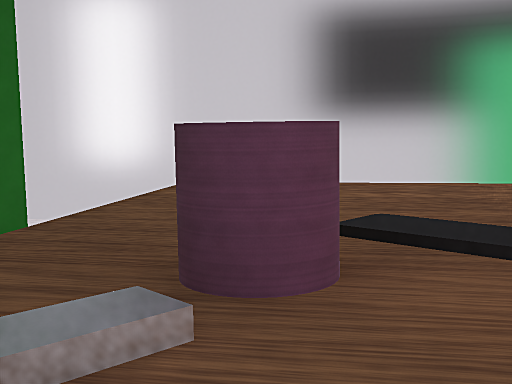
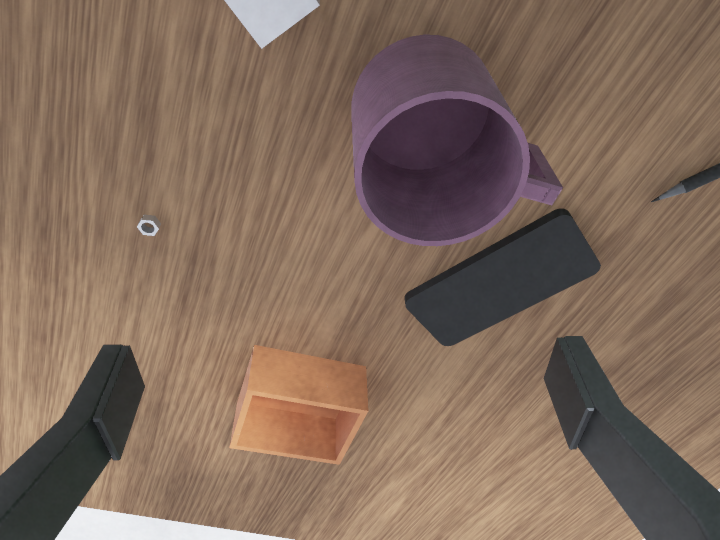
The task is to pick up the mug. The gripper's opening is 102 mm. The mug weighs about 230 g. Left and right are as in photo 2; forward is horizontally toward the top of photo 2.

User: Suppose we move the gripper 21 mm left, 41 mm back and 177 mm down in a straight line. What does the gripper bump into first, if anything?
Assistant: Nothing
